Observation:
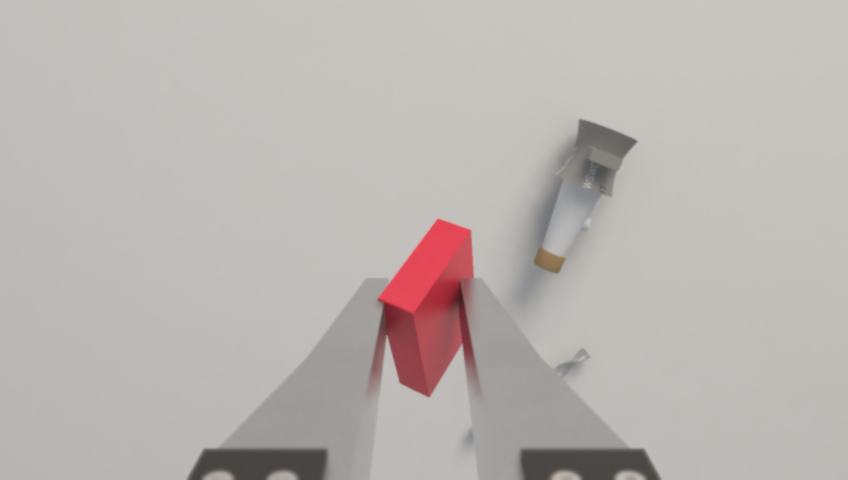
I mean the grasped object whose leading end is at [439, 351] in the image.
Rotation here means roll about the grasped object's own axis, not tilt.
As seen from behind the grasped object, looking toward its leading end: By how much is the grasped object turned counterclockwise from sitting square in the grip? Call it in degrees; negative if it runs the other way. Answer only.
-30
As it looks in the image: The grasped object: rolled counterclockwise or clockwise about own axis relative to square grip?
clockwise
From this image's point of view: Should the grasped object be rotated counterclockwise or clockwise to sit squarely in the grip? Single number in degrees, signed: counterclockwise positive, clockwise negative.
30
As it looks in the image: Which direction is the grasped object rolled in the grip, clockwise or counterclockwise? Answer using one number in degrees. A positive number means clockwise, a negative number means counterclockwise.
30
